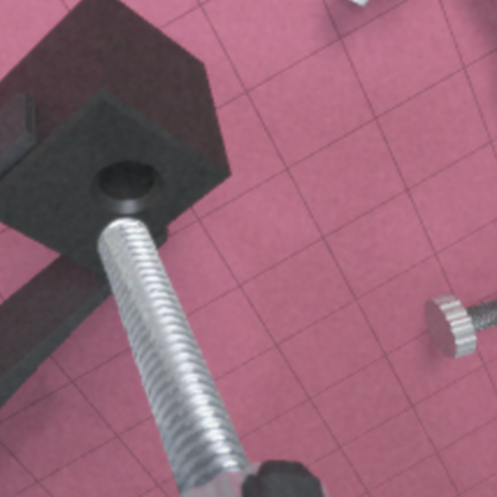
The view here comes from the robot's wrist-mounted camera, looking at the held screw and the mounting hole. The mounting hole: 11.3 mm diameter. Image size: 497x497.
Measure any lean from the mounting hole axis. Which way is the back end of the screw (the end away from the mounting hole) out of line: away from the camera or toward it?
Toward it

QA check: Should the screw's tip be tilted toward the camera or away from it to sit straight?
The tip should be tilted 8.8° toward the camera.

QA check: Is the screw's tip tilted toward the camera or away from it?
The tip is tilted 8.8° away from the camera.

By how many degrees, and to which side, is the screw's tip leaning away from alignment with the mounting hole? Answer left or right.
12.0 degrees, left

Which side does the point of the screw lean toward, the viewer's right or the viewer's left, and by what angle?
The viewer's left, 12.0°

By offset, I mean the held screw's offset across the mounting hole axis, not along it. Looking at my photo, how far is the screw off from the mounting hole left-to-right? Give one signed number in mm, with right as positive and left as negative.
-1.4 mm

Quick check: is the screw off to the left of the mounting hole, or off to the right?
It's off to the left.

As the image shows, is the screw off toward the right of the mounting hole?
No
